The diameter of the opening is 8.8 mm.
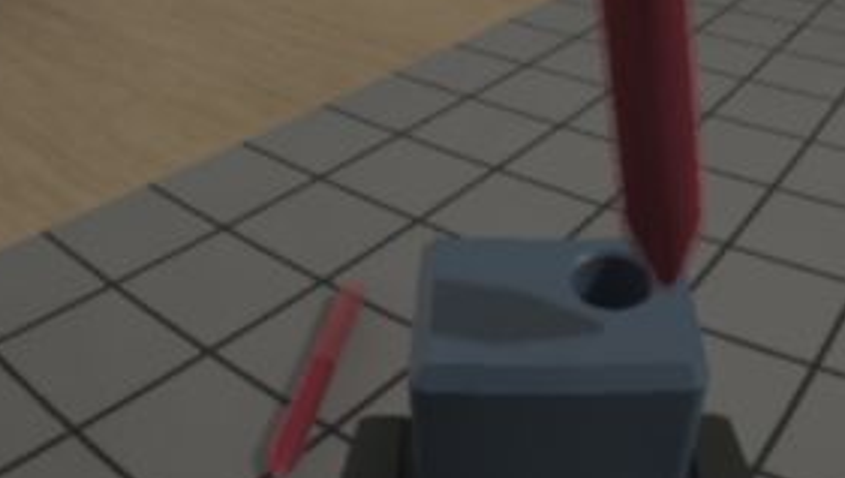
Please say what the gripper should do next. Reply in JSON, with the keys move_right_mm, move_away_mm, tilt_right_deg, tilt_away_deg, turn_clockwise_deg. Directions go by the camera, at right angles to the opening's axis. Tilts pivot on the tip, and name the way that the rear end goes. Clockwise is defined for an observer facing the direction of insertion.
{"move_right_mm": -5.8, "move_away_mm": 7.1, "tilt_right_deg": 10, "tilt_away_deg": -4, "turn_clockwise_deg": 0}

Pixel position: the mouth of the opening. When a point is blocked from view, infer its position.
x=611, y=279

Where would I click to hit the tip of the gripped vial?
x=668, y=286

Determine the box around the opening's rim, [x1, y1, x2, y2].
[570, 252, 652, 307]

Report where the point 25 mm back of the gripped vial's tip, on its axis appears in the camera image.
x=648, y=52

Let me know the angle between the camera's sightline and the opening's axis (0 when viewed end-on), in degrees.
47.5°

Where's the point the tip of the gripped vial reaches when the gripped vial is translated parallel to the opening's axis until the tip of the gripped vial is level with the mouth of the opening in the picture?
x=660, y=331

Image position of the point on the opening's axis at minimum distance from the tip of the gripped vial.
x=616, y=234

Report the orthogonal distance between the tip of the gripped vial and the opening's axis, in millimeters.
9.1 mm
